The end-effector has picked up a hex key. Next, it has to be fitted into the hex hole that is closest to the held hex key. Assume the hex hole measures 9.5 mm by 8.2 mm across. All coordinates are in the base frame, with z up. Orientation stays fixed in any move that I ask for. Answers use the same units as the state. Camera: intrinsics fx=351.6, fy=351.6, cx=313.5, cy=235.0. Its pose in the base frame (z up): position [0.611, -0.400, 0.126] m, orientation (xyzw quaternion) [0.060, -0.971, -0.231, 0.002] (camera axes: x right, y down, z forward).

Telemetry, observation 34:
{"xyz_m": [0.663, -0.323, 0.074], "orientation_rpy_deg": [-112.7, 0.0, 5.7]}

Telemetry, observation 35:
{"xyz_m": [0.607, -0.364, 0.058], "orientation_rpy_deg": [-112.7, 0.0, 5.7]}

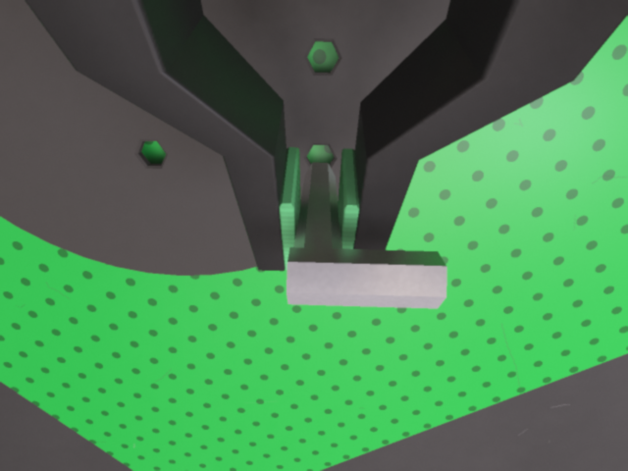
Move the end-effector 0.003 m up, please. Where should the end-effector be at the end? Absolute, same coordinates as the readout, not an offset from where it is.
[0.607, -0.364, 0.061]

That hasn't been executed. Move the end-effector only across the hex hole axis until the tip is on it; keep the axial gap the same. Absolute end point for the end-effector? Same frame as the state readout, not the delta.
[0.607, -0.364, 0.058]

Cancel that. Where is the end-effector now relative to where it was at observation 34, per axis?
[-0.056, -0.041, -0.016]

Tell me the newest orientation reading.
[-112.7, 0.0, 5.7]
